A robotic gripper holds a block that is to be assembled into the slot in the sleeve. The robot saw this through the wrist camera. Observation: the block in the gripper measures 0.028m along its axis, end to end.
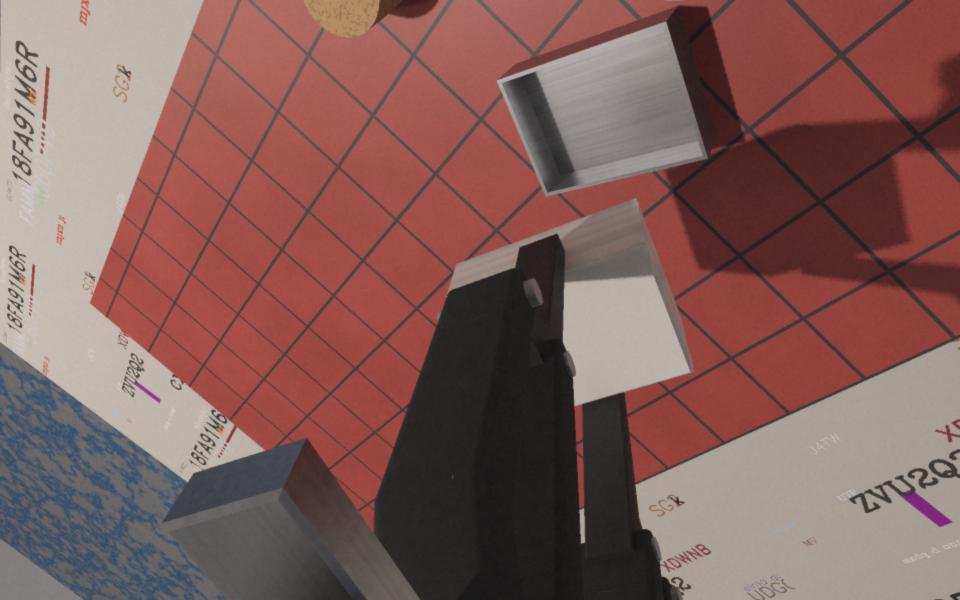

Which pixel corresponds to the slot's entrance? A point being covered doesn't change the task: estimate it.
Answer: (599, 118)

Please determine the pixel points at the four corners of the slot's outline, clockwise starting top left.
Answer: (501, 83), (663, 27), (702, 155), (547, 192)

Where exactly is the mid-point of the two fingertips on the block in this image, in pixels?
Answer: (573, 320)

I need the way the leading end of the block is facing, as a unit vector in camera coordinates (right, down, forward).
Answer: [0.10, -0.50, 0.86]

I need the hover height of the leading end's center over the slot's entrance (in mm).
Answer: 50.4 mm

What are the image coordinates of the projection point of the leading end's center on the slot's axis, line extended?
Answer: (541, 195)

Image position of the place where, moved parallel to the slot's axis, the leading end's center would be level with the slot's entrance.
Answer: (619, 202)

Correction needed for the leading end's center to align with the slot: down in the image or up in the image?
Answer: Up

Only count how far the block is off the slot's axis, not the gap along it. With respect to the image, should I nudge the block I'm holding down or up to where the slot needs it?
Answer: up

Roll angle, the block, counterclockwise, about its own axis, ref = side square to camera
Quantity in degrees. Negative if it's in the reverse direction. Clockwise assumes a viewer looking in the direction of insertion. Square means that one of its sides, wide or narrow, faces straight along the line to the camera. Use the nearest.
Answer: 21.8

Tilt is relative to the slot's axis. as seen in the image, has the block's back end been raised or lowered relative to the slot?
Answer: it's been raised.

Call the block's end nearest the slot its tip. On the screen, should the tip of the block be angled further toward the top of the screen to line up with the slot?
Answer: Yes

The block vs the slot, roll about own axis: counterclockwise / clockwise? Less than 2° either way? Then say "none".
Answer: none

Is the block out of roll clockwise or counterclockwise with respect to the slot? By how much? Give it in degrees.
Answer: Counterclockwise, 0.6°

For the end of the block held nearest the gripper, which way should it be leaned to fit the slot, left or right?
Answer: left
